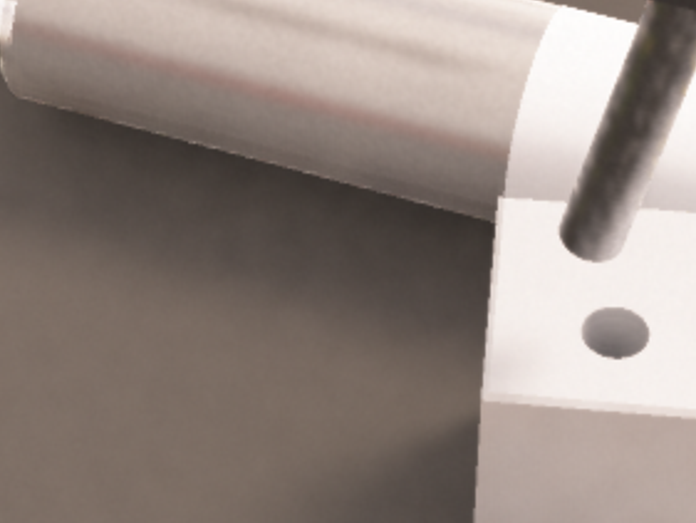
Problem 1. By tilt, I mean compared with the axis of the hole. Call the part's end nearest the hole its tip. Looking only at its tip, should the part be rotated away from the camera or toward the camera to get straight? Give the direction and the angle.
Toward the camera, 3°
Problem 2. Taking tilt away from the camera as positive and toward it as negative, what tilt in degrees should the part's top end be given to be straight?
+3°
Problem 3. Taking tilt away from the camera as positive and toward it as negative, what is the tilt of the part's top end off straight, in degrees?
-3°
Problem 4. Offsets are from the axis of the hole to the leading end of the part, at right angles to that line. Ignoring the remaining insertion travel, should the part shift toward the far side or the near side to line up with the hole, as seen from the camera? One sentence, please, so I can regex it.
It should shift toward the near side.
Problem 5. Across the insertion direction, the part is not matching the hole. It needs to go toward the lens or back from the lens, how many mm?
Toward the lens, 0.7 mm.
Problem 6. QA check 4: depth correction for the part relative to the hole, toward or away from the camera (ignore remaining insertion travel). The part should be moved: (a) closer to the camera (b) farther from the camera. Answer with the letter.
a
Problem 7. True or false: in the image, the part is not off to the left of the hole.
False
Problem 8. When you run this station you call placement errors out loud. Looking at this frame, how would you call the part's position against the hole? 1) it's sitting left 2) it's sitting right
1
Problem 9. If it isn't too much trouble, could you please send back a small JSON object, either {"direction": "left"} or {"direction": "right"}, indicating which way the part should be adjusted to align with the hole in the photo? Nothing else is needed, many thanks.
{"direction": "right"}
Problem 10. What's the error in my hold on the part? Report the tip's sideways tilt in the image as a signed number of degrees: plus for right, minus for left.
-11°
